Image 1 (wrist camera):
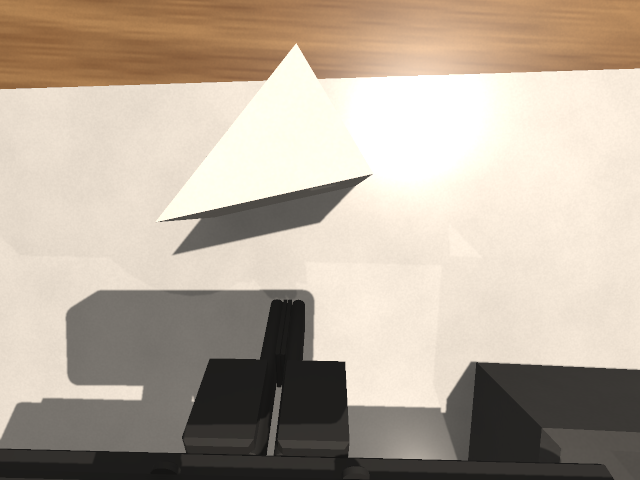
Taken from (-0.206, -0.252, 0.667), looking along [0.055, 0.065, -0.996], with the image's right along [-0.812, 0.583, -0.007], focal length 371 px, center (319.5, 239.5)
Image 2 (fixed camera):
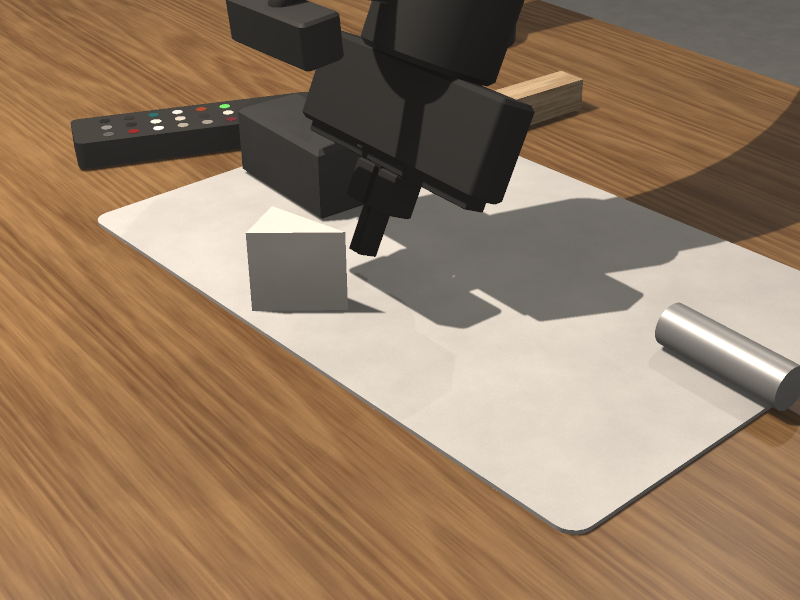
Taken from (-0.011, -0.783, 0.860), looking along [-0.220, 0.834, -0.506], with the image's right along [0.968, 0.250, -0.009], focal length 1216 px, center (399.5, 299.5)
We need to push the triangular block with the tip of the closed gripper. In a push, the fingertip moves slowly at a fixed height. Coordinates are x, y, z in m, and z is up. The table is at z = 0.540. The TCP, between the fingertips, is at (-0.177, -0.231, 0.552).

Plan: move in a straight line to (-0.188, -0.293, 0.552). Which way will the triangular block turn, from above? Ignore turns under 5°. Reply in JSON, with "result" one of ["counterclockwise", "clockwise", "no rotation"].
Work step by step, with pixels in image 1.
The push goes from (288, 315) to (199, 133).
In image 1, it goes mostly up.
The center of mass is at (284, 160). Projected to the push's height, it's at (288, 165).
The push's line passes left of the center of mass.
Pushing up, left of the center of mass, turns it clockwise.
Answer: {"result": "clockwise"}
